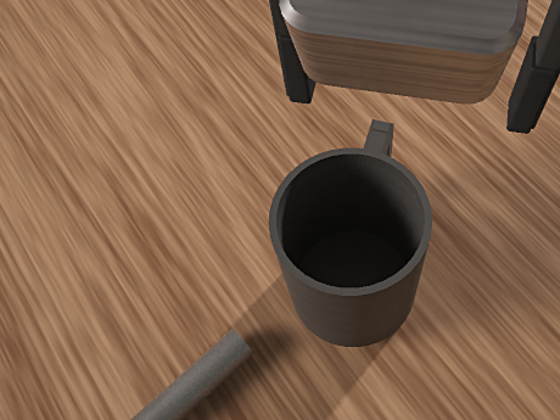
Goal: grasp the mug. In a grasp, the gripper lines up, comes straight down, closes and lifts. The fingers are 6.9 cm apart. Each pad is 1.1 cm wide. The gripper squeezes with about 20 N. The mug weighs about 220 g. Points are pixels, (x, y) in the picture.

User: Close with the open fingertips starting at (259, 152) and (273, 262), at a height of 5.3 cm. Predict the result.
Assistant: A finger hits the mug on the way in.
